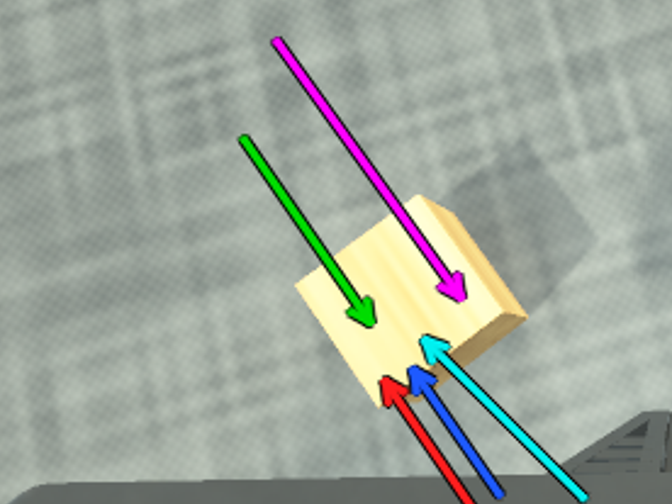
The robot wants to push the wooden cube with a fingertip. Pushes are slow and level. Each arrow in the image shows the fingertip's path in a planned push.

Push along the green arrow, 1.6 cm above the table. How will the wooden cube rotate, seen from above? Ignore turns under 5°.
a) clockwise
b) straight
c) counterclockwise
c

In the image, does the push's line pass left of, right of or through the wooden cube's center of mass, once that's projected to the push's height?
Left of it

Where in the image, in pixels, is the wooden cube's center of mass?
(418, 302)

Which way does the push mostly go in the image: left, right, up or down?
down
